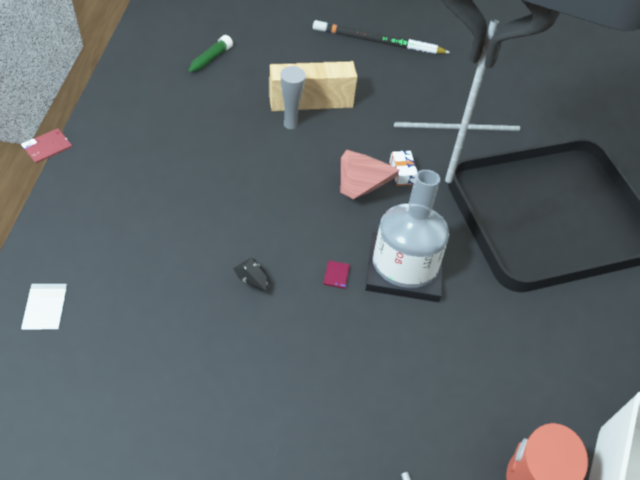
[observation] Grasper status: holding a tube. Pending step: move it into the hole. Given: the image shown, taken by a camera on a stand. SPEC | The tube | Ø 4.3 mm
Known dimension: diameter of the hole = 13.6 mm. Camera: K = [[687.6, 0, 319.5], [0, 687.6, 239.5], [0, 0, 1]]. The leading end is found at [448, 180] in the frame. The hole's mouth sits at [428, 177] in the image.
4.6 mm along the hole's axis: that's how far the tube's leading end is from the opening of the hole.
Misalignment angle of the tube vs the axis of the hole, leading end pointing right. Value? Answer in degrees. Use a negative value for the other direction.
0

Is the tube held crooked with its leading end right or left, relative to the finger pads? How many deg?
0 degrees

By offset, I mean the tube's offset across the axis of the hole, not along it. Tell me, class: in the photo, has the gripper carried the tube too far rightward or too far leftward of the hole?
It has carried it too far rightward.

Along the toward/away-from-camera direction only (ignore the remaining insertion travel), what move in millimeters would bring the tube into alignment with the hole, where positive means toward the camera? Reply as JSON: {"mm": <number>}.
{"mm": -3.5}
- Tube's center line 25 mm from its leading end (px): [457, 149]
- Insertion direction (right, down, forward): [-0.09, 0.70, 0.70]
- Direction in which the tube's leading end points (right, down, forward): [-0.09, 0.70, 0.70]
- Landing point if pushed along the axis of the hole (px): [447, 185]
